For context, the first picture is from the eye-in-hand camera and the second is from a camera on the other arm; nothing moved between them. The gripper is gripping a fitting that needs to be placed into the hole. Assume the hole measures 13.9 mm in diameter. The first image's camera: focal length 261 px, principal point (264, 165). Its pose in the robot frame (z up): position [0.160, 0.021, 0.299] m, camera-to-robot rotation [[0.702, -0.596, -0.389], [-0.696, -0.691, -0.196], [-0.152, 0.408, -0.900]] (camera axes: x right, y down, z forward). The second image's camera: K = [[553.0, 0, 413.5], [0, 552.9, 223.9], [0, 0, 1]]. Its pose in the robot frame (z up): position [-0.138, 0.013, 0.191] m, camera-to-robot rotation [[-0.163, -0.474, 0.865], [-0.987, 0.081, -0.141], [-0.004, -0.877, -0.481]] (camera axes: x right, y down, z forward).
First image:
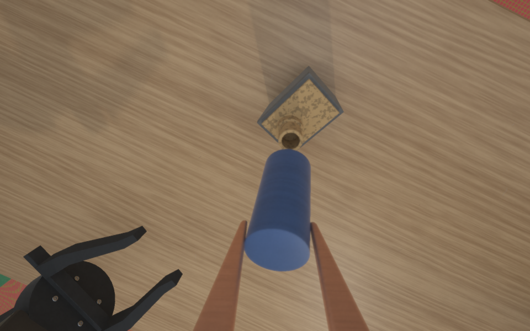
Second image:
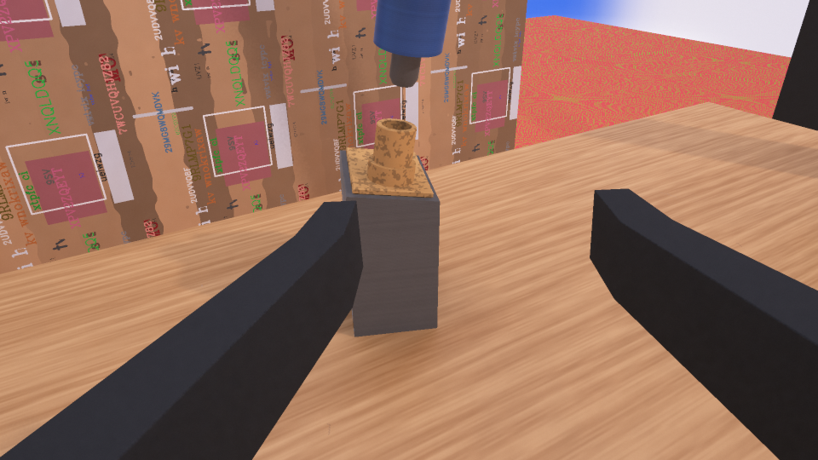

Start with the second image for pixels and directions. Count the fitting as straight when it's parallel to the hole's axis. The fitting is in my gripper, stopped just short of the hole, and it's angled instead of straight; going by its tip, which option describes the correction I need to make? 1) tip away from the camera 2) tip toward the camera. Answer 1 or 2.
2

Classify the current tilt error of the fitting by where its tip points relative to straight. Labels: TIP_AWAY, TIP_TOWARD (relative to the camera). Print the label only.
TIP_AWAY

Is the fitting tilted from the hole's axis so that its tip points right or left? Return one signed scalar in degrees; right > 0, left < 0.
-1

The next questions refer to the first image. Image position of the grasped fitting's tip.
(289, 154)

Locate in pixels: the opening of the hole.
(290, 141)

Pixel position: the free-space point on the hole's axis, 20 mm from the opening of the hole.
(291, 153)

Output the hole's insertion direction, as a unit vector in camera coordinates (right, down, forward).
[0.05, -0.50, 0.86]

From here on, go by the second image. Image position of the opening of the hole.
(396, 124)

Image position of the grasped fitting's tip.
(402, 83)

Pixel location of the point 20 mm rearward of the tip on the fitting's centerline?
(409, 38)

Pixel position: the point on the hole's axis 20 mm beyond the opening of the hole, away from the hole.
(402, 81)

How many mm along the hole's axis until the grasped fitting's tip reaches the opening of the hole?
19.8 mm

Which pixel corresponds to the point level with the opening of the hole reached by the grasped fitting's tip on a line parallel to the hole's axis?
(397, 126)

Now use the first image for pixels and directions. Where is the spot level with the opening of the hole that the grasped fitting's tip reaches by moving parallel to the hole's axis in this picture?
(288, 142)

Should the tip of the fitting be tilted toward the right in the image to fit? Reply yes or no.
no

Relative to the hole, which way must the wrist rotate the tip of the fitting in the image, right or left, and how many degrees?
Left, 6 degrees
